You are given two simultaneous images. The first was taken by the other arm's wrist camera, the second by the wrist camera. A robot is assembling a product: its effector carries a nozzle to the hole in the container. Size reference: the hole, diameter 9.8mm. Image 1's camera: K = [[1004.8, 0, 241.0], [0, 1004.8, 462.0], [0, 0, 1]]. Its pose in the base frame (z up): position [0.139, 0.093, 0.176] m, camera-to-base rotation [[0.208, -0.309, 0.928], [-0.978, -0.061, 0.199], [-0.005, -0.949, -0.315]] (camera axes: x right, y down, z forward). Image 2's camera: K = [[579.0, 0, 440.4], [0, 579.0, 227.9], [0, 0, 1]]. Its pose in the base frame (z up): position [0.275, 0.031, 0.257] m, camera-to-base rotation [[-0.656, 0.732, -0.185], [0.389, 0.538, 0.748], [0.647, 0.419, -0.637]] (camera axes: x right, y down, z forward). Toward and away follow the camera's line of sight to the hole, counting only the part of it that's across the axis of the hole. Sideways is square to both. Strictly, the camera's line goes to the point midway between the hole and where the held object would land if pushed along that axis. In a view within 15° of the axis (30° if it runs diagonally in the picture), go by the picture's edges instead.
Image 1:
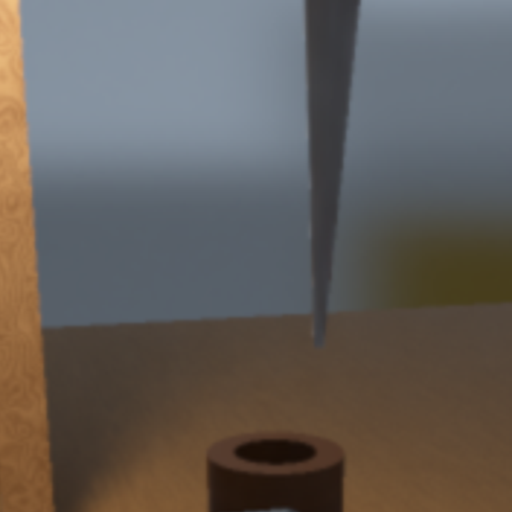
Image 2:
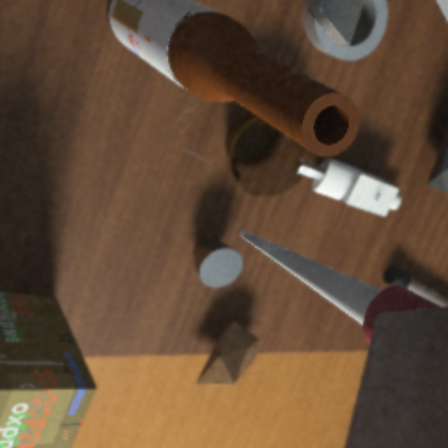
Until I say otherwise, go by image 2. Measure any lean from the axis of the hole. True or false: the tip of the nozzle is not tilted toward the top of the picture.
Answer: True

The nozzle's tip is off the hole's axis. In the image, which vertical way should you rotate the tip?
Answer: Up

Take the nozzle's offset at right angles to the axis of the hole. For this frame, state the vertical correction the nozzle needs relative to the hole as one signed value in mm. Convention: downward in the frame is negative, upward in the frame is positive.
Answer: +32.3 mm

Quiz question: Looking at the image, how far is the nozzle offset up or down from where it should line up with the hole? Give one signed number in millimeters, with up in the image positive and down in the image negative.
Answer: -32.3 mm

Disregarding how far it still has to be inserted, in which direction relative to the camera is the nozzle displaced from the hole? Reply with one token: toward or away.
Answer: toward

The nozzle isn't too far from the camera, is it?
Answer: No, it isn't.

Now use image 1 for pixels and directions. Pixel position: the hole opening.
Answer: [275, 451]

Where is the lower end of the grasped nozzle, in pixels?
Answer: [318, 346]

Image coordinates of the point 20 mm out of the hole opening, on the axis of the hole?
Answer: [276, 277]

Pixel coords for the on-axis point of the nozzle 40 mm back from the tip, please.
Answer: [330, 47]

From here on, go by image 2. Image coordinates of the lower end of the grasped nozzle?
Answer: [243, 233]

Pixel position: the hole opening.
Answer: [331, 125]

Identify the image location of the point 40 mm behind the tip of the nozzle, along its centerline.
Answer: [356, 297]

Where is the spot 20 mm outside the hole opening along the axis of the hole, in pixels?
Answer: [379, 153]

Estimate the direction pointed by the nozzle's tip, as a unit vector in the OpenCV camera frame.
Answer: [-0.72, -0.28, 0.63]

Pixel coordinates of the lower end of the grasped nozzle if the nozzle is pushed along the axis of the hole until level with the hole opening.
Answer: [232, 223]

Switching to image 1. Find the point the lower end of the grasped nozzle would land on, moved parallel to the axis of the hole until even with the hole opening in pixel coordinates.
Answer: [318, 384]
